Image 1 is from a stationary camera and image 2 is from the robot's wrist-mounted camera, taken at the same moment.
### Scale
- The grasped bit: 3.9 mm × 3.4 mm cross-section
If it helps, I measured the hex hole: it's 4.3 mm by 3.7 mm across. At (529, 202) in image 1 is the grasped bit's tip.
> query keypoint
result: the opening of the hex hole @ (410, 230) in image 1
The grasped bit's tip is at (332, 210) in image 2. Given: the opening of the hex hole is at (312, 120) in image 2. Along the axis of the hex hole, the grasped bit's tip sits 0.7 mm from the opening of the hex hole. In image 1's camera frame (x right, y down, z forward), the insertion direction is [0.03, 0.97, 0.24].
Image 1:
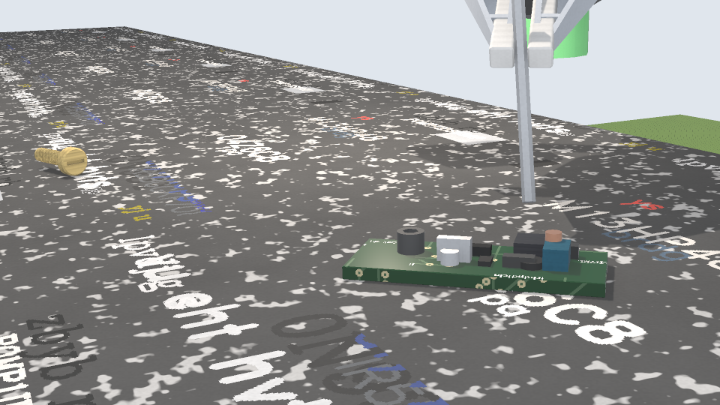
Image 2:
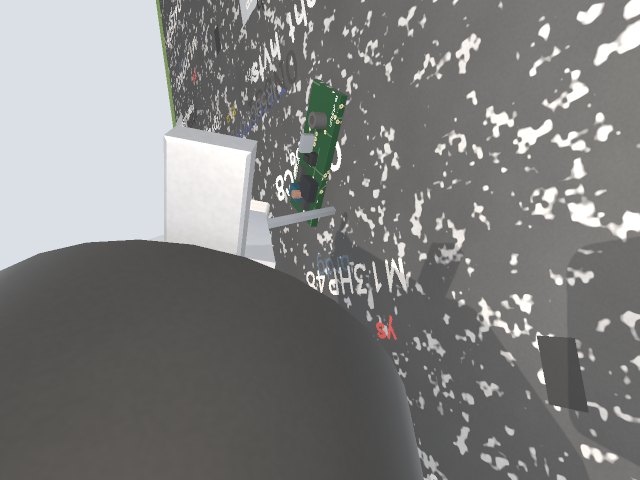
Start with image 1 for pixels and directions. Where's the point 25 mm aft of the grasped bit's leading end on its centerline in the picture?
(524, 117)
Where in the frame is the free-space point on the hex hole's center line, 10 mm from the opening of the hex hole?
(410, 194)
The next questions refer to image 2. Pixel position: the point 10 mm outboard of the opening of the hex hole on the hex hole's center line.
(291, 118)
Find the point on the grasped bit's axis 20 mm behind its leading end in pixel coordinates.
(301, 216)
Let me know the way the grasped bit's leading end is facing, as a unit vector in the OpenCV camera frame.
[0.62, -0.19, 0.76]
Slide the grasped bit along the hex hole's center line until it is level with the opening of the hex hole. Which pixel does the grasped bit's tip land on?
(334, 210)
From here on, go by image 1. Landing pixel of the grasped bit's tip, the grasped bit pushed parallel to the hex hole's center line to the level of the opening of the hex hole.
(528, 204)
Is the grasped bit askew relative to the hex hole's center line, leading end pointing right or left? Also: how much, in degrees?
3 degrees right
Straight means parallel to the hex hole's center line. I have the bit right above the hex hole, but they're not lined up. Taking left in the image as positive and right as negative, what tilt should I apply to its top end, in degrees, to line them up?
-3°
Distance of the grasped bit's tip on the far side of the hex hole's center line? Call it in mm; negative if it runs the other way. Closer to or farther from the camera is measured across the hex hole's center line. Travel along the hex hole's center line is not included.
27.7
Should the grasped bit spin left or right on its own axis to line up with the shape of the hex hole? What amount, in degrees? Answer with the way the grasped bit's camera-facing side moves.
Hard to tell from this view: probably between 23 degrees left and 11 degrees right. A closer look or another angle would help.
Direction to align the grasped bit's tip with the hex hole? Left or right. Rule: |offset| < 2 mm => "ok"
left
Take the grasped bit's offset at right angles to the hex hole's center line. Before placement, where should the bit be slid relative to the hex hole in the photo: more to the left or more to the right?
It should be slid more to the left.
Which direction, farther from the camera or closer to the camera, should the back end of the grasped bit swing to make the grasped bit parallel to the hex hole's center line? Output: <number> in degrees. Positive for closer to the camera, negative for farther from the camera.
20
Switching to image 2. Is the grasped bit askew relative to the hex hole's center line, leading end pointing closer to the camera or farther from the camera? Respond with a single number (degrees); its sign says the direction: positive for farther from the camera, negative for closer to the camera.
20
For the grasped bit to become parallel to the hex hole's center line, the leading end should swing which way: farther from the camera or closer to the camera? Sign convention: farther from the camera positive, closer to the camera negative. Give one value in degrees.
-20
